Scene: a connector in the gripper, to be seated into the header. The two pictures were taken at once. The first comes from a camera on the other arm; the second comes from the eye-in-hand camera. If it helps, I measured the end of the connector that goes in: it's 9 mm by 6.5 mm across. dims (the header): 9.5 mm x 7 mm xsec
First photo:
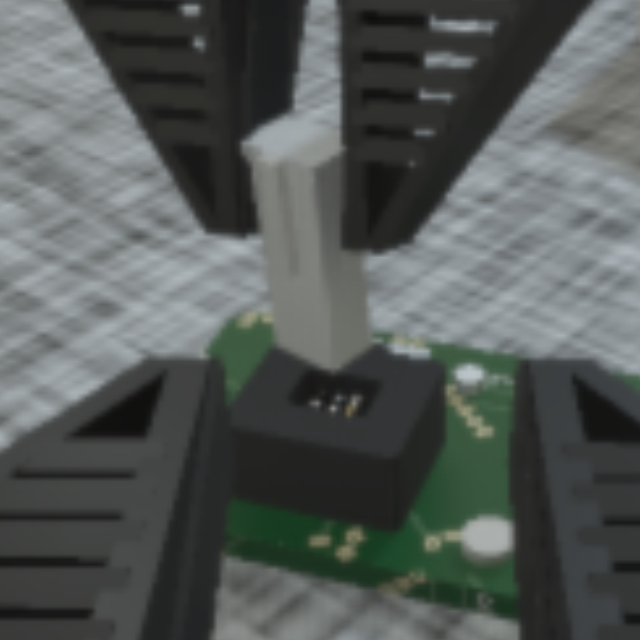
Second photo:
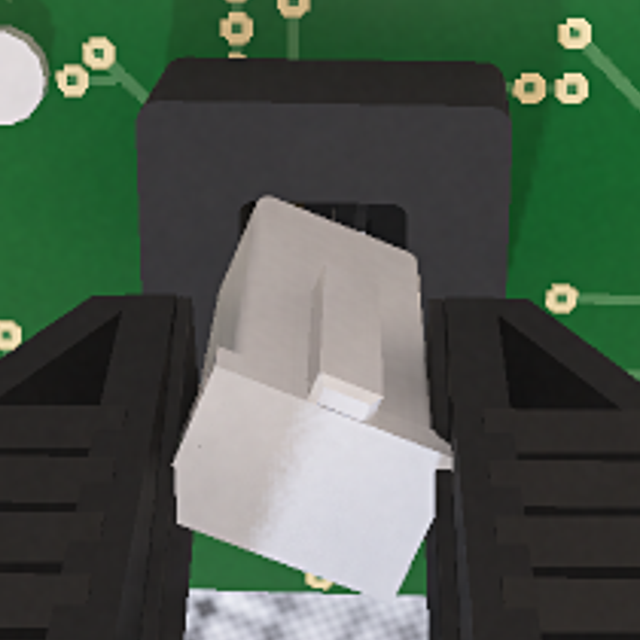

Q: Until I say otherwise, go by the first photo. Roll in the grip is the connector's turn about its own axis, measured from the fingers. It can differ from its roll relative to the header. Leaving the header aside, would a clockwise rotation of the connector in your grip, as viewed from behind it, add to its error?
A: Yes
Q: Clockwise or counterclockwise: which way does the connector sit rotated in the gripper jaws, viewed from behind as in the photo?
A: Clockwise
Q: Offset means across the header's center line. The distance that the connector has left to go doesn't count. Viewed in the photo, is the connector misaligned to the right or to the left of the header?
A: Left
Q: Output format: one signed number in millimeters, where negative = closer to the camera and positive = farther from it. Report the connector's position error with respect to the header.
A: -1.5
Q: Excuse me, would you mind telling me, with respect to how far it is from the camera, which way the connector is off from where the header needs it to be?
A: Too near the camera
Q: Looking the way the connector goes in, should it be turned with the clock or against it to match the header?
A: Against it
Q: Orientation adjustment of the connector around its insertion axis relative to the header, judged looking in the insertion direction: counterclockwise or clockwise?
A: counterclockwise
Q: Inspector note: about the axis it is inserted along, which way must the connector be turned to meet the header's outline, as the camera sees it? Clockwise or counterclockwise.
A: counterclockwise
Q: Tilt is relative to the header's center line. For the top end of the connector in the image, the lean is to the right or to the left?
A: left
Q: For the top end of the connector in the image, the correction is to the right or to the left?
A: right
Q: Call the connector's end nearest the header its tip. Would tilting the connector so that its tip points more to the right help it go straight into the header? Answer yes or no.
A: no
